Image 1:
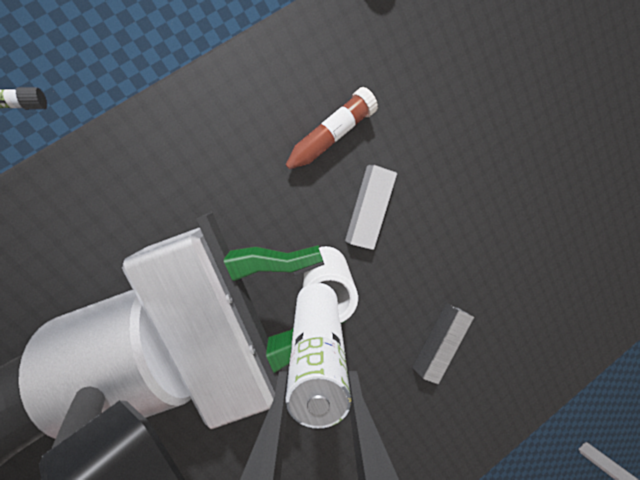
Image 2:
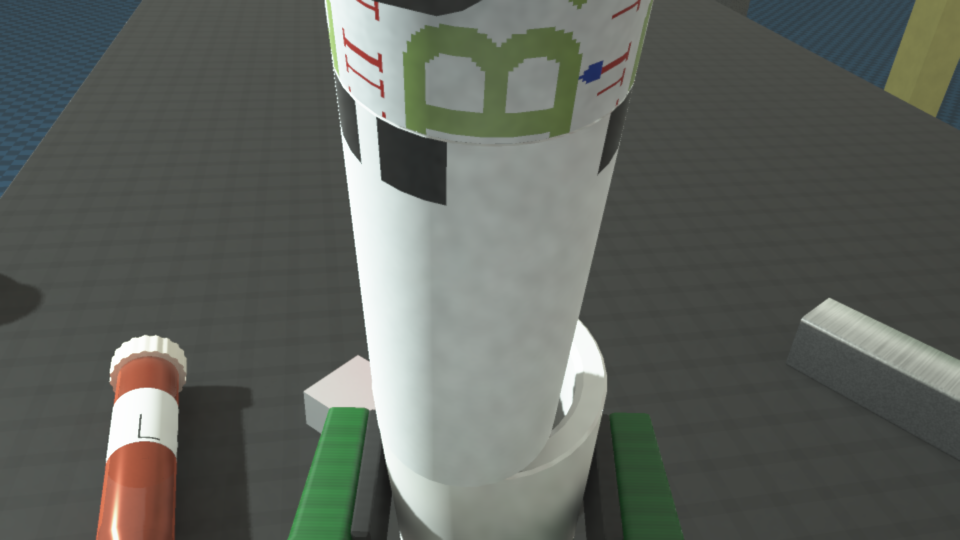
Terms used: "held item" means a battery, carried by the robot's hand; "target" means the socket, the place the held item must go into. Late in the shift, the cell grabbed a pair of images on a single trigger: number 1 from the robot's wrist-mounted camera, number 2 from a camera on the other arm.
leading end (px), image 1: [317, 301]
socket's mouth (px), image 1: [330, 299]
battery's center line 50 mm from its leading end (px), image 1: [317, 362]
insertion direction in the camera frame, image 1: [-0.01, -0.24, 0.97]
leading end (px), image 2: [466, 404]
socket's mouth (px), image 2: [489, 370]
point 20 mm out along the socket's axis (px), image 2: [491, 262]
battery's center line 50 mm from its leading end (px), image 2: [486, 23]
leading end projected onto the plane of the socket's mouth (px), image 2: [466, 415]
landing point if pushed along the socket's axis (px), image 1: [317, 299]
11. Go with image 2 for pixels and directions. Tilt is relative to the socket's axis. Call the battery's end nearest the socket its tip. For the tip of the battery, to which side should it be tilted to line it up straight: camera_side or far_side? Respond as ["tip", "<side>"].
["tip", "camera_side"]
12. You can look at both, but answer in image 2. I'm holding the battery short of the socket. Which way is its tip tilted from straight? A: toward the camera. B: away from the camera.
B
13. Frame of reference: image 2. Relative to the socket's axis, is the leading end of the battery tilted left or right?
left
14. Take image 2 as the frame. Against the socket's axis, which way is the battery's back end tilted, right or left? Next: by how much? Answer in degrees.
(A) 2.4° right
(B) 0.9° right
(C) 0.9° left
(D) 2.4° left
A
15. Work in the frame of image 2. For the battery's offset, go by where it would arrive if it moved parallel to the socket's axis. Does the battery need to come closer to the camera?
No.
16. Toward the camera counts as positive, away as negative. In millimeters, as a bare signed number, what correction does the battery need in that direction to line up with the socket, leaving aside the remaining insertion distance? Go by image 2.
-6
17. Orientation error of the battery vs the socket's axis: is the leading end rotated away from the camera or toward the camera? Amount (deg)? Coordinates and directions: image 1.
toward, 2.8°
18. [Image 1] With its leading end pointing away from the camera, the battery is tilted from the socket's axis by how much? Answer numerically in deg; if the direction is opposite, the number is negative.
-2.8
